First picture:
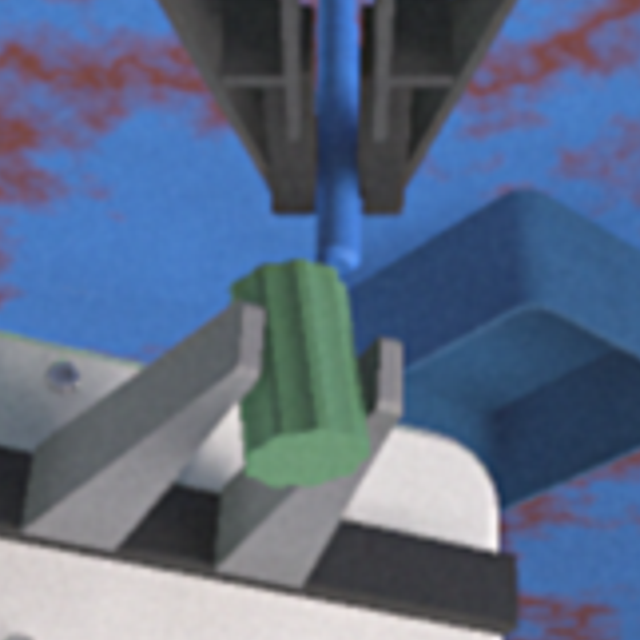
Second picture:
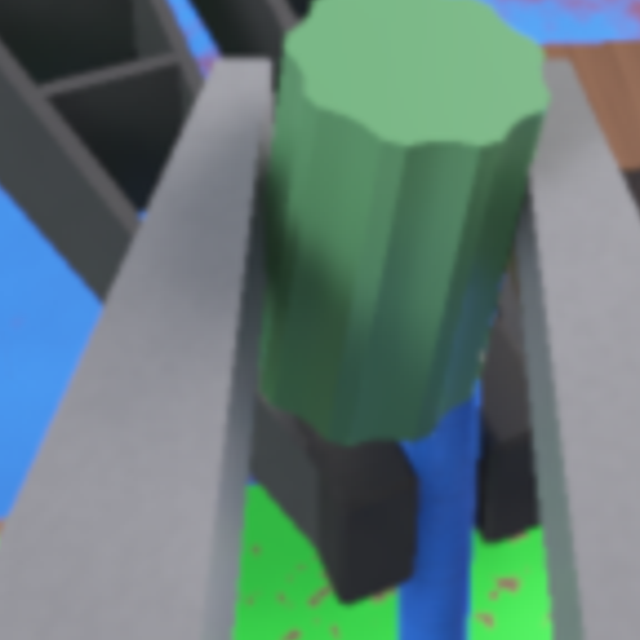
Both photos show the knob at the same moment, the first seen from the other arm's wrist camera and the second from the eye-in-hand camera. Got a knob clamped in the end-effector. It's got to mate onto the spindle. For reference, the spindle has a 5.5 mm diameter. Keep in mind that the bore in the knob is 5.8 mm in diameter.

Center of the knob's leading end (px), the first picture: (285, 289)
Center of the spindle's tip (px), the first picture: (337, 266)
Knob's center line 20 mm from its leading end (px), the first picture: (304, 436)
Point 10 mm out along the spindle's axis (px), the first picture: (337, 334)
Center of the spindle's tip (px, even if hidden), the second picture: (440, 319)
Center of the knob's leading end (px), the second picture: (362, 350)
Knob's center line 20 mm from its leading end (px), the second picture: (411, 99)
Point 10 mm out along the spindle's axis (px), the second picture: (443, 204)
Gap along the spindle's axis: 2.0 mm
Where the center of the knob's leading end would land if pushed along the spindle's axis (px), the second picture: (363, 373)
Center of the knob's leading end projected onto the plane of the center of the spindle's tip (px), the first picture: (286, 276)

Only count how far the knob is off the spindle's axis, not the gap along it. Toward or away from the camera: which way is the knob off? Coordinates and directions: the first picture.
Away from the camera

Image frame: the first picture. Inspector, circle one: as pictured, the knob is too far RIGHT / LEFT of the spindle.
Left

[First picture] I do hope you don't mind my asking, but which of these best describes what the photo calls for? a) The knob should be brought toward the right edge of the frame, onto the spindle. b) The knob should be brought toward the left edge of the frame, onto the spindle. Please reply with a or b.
a

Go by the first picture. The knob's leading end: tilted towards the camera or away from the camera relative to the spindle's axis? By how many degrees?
Towards, 4°

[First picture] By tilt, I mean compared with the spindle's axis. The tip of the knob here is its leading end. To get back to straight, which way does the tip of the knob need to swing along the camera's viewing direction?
Away from the camera

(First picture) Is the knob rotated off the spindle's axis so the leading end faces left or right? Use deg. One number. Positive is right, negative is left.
-7

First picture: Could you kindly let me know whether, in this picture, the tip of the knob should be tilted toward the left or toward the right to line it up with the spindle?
The tip should be tilted toward the right.

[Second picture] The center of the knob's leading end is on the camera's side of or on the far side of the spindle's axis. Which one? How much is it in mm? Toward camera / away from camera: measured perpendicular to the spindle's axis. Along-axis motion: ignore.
Camera's side, 4.4 mm

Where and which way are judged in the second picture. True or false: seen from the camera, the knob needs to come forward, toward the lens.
False
